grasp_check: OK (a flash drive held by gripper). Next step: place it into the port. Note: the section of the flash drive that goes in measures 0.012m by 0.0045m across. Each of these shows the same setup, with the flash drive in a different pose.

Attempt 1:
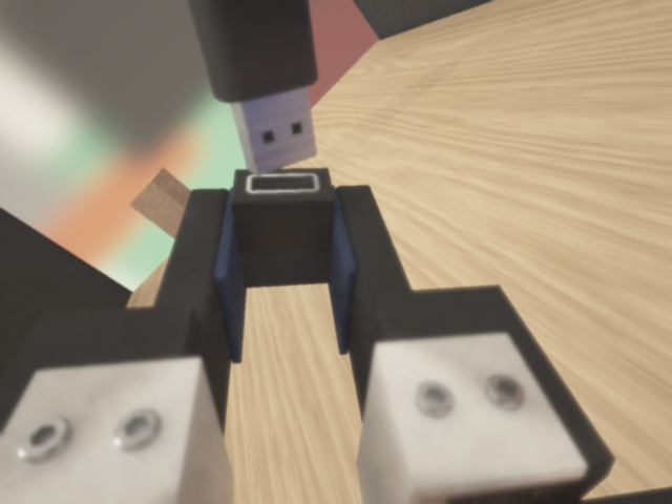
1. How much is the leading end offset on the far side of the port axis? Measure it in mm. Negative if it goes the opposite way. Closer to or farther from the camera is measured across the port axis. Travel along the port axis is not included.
-5
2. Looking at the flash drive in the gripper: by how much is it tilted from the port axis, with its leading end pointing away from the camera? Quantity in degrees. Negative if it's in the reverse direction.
-10
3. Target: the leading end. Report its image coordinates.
(283, 162)
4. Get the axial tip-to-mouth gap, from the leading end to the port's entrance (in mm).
7 mm

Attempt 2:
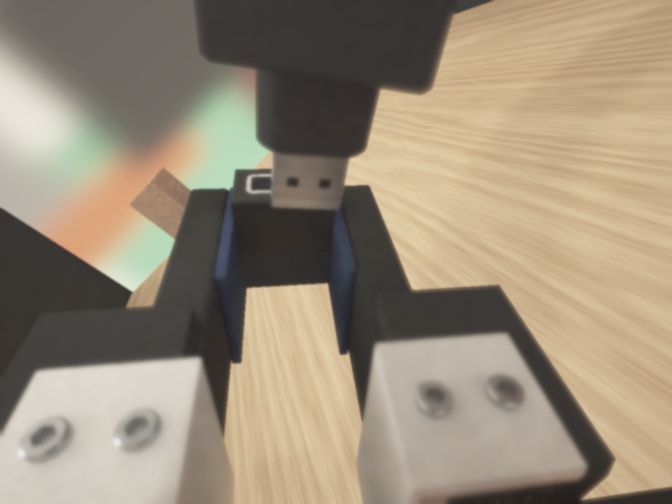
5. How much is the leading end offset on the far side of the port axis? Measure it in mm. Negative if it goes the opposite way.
-9
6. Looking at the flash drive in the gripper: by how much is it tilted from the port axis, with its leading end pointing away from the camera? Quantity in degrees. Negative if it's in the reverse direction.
5
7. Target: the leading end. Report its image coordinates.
(305, 200)
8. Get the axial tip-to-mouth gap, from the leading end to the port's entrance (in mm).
2 mm

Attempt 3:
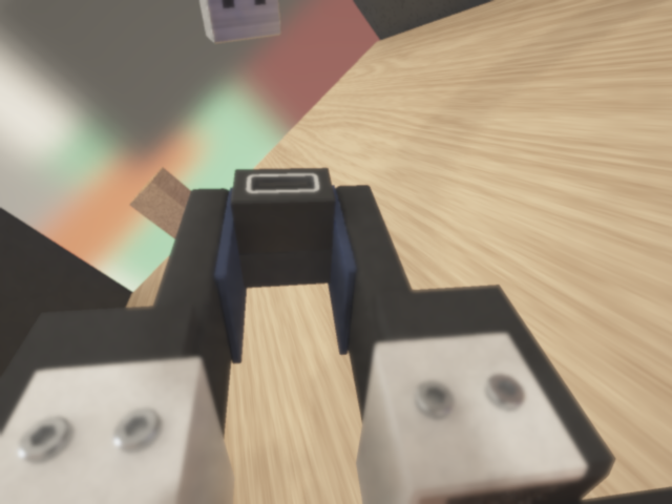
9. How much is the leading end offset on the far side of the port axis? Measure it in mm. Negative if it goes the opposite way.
10
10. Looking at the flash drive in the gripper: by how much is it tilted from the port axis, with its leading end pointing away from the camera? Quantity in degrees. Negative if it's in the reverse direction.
1
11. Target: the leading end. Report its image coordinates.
(244, 35)
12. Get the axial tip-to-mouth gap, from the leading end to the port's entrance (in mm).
24 mm

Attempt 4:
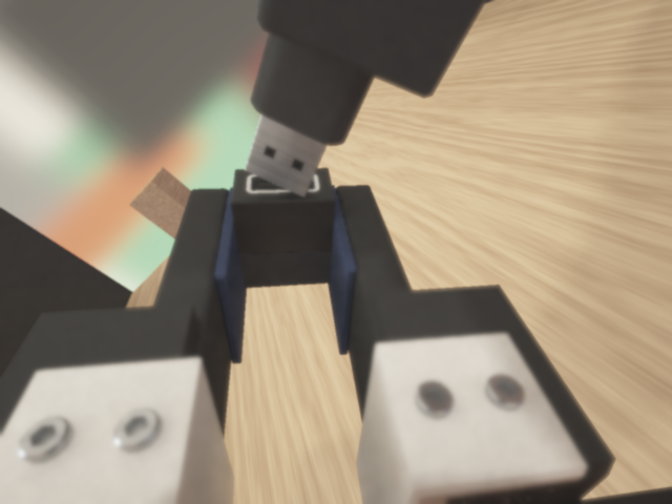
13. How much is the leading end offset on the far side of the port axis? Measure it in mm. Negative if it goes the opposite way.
-2
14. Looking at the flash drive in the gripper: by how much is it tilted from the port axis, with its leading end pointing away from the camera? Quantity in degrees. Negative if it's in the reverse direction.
0
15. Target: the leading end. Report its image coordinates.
(277, 179)
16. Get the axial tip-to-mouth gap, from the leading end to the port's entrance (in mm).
2 mm

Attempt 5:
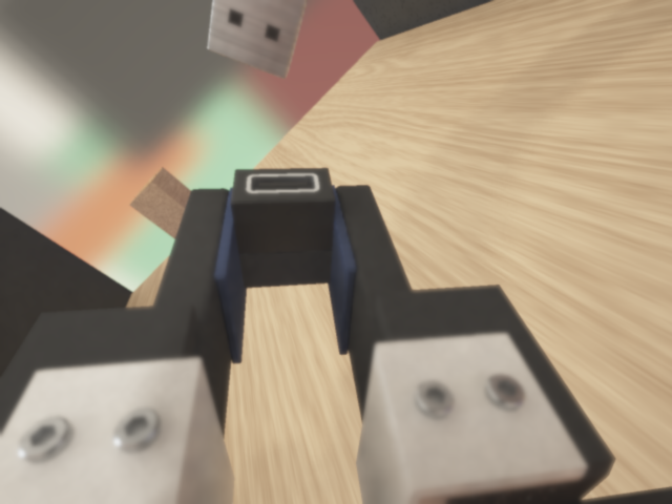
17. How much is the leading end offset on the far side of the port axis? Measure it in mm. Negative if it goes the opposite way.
0
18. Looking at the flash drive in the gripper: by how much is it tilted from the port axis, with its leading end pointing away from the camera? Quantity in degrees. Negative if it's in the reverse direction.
5
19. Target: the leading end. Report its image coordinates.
(249, 60)
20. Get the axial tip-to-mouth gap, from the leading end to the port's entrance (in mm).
23 mm

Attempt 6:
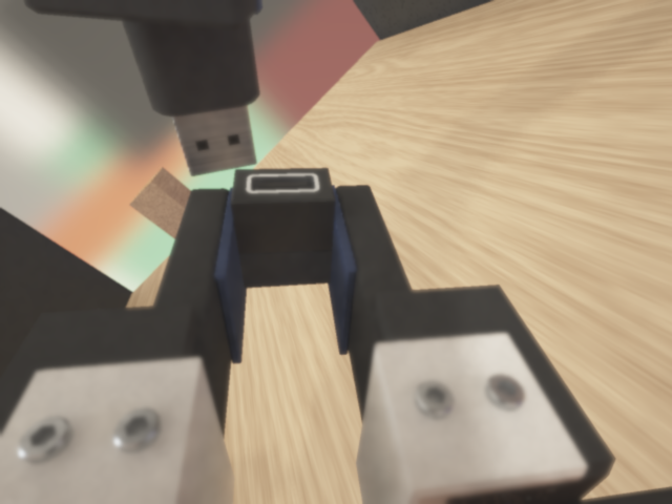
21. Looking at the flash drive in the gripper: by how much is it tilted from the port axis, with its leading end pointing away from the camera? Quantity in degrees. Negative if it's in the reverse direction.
1
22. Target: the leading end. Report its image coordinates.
(223, 164)
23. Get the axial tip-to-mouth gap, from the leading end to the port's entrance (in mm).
4 mm

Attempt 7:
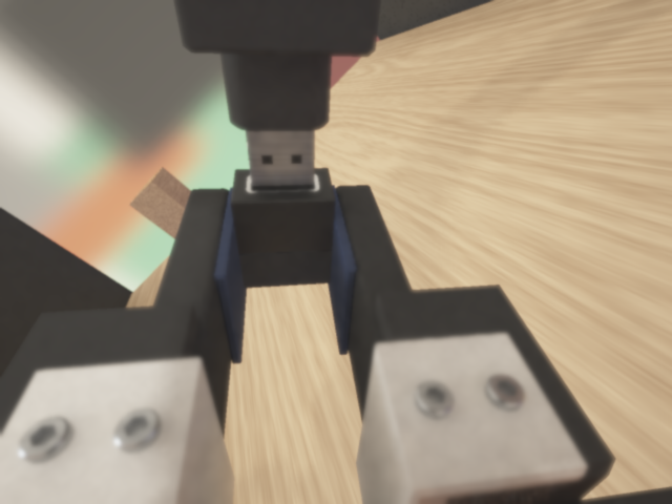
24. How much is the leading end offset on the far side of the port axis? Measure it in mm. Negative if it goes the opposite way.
0
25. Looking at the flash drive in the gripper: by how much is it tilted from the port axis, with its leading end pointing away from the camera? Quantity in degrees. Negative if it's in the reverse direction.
0
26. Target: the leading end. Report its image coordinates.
(282, 179)
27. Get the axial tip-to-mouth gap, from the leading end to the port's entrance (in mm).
1 mm

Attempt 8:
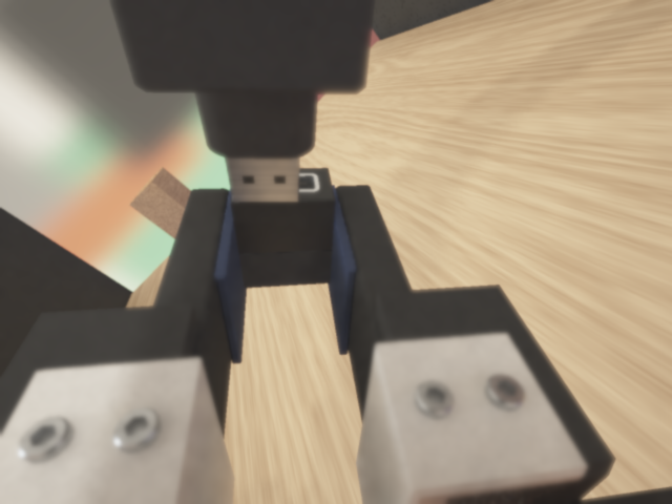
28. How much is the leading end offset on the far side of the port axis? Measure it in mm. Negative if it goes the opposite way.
-4
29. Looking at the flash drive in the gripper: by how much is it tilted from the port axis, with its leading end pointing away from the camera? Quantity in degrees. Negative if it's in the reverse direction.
12
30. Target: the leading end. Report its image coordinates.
(266, 193)
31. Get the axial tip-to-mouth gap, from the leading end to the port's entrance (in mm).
1 mm
